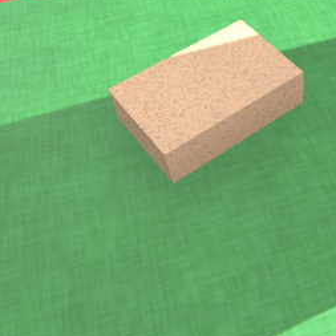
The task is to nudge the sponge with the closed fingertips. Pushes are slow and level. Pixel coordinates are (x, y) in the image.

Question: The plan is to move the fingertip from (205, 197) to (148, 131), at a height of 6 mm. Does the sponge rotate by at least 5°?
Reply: Yes.
